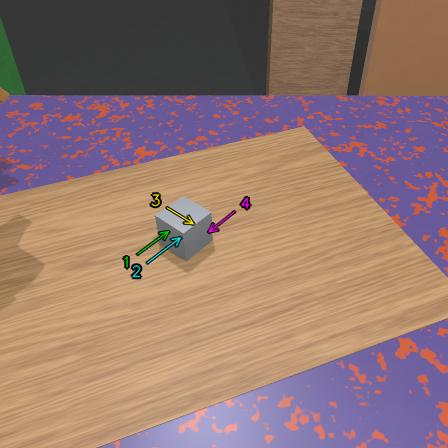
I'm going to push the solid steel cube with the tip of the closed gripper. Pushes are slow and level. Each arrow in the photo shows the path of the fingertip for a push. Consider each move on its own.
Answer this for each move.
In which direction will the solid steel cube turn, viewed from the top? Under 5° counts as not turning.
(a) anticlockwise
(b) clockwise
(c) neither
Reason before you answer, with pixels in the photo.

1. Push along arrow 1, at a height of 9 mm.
Center of mass: (184, 228)
Path: (137, 254) to (168, 231)
Looking along the push, its line passes 14 mm left of the center of mass.
Pushing on the left turns it clockwise.
Answer: b

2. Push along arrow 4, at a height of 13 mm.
Center of mass: (184, 228)
Path: (234, 211) to (209, 231)
Looking along the push, its line passes 16 mm left of the center of mass.
Pushing on the left turns it clockwise.
Answer: b
